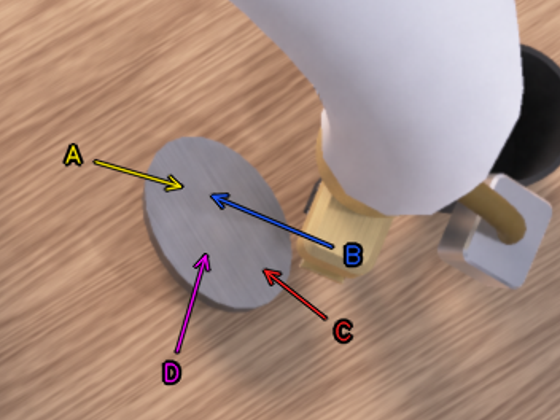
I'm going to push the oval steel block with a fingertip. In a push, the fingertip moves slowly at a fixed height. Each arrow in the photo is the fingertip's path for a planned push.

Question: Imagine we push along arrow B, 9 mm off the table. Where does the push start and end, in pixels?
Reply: From (331, 246) to (213, 196)

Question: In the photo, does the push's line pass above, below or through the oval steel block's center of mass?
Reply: Above it

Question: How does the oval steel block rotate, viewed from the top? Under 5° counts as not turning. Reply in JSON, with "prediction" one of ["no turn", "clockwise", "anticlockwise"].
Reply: {"prediction": "anticlockwise"}
